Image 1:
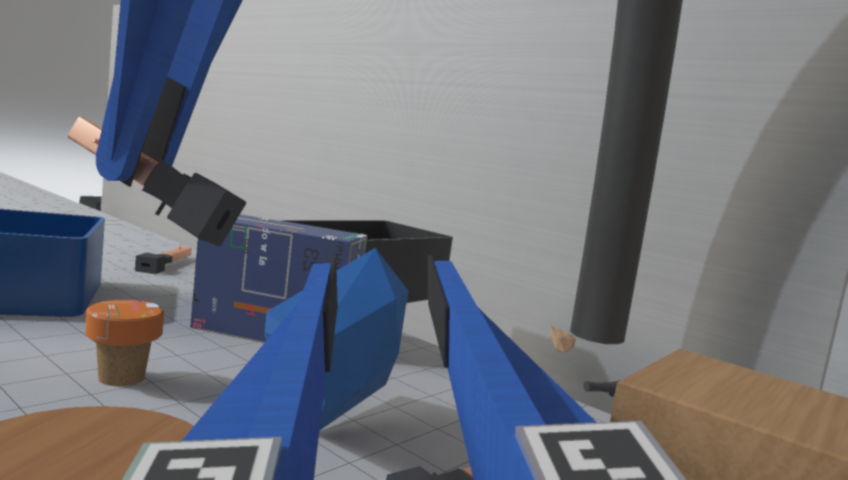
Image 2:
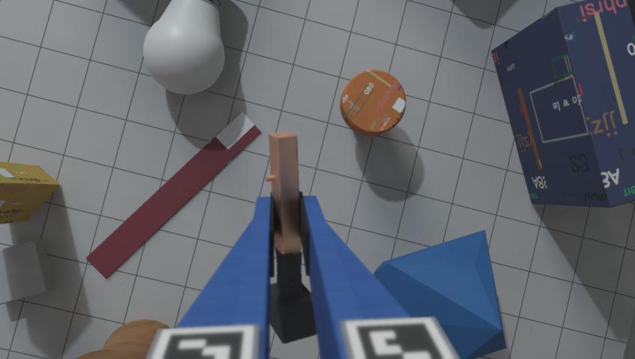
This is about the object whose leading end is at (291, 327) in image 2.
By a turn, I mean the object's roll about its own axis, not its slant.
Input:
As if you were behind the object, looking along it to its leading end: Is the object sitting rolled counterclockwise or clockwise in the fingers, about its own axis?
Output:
counterclockwise

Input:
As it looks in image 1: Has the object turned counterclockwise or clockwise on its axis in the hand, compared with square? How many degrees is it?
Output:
19° clockwise

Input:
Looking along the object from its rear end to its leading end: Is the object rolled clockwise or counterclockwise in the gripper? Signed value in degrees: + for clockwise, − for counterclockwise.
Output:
-19
